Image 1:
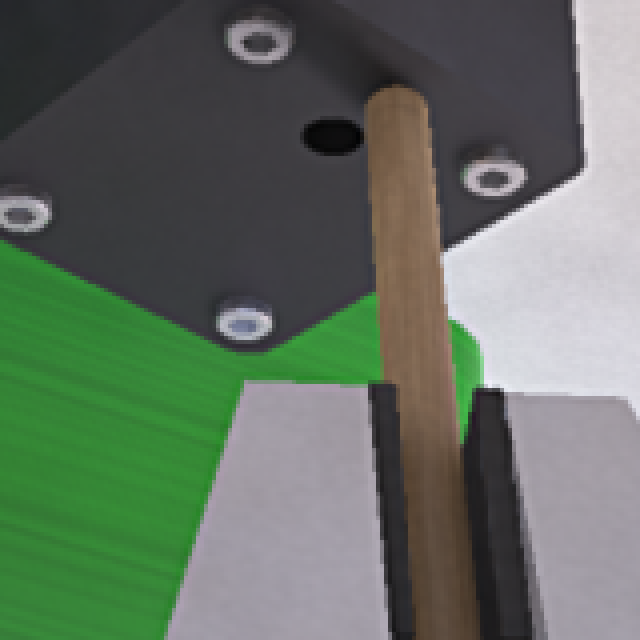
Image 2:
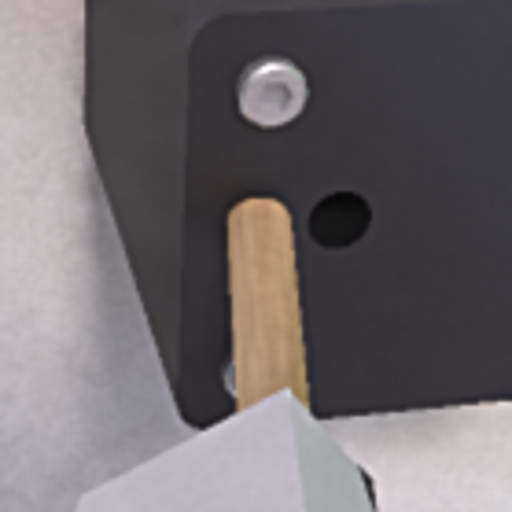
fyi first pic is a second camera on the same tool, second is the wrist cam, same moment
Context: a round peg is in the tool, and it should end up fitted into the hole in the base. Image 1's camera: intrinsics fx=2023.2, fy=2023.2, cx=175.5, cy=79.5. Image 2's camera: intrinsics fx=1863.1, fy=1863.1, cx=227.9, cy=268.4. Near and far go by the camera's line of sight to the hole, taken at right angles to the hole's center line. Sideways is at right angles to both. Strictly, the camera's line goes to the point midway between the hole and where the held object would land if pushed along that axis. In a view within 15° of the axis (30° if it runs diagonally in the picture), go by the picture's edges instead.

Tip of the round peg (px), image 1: (395, 110)
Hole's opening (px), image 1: (332, 137)
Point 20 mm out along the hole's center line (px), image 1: (327, 378)
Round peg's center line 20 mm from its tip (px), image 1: (413, 316)
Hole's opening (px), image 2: (339, 220)
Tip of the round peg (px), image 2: (259, 223)
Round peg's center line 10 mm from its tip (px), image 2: (266, 317)
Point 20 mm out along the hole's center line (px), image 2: (427, 387)
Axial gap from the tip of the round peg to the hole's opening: 0.6 mm
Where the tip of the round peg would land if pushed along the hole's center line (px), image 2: (257, 219)
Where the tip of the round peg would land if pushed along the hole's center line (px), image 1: (395, 103)
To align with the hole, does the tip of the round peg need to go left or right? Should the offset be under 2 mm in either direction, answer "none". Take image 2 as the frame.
Right
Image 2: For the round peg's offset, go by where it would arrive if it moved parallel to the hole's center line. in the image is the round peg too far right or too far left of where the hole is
too far left
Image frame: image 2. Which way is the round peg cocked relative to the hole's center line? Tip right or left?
Right
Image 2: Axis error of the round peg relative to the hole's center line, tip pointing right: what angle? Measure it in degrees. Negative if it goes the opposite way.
12
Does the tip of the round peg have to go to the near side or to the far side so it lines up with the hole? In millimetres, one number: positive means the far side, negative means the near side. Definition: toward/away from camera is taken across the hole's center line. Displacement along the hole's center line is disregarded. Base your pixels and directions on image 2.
3.1
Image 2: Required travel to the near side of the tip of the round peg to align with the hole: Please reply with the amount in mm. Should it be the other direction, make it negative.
-3.1
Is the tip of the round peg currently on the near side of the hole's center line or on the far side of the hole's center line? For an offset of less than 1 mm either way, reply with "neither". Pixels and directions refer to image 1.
Near side
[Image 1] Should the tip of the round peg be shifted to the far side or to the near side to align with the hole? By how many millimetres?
4.0 mm to the far side
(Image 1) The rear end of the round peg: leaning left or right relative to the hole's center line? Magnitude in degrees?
3 deg right
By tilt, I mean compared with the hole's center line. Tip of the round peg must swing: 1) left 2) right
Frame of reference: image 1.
2
